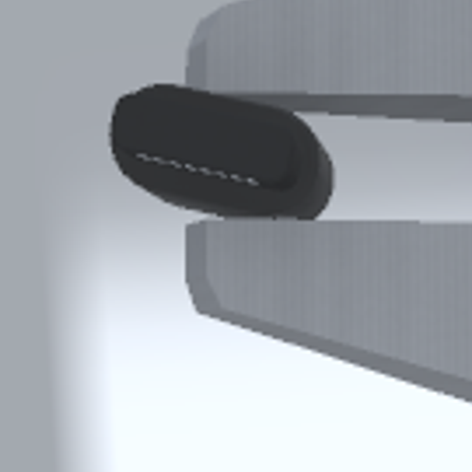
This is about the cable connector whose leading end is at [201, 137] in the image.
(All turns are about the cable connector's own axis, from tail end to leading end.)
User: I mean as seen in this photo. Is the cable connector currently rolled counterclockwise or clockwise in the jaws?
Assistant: Clockwise

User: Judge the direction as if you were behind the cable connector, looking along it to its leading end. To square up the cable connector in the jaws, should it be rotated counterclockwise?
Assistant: No

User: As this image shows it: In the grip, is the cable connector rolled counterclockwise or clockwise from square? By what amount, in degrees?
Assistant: Clockwise, 13 degrees
